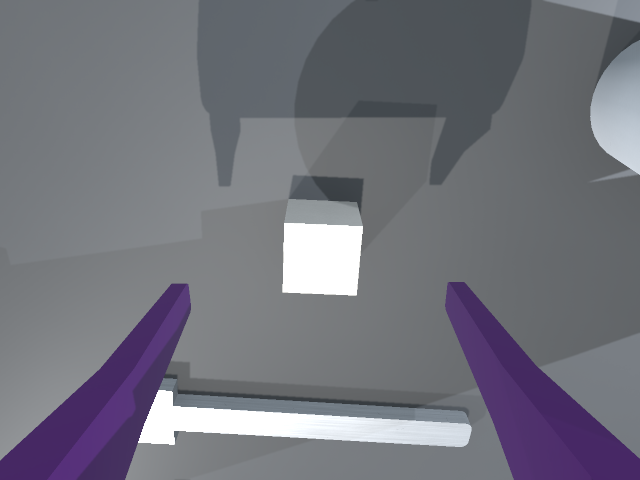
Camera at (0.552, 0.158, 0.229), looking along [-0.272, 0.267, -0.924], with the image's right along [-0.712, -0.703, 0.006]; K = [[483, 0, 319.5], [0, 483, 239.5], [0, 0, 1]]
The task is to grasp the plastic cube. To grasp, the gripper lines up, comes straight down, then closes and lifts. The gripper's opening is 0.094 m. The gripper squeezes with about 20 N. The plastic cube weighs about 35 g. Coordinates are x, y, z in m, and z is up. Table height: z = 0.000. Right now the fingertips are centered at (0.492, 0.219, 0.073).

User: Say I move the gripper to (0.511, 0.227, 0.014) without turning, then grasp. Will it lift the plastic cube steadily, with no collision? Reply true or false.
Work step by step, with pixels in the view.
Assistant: Open fingertips: (177, 218) and (375, 217)
Their height above the table: 0.014 m
Way in: clear.
The fingers overlap it by 0.020 m from their tips.
Width at the pads: 0.035 m
Once gripped, the pads press on it about 5° from head-on.
Weight: about 35 g
Center of mass: (321, 245), 0.014 m horizontally from the middle of where it's gripped
The pads can hold that.
Answer: true

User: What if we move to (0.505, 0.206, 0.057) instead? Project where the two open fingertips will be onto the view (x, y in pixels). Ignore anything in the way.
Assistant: (193, 231) and (439, 230)

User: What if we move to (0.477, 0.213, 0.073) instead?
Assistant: (231, 309) and (484, 308)

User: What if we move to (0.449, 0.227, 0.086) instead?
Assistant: (259, 396) and (513, 395)

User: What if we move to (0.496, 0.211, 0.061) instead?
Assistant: (202, 258) and (447, 256)

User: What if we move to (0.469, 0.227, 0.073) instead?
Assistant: (223, 346) and (468, 344)

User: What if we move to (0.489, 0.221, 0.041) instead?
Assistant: (209, 265) and (427, 263)

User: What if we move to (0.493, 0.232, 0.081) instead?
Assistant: (159, 325) and (422, 323)
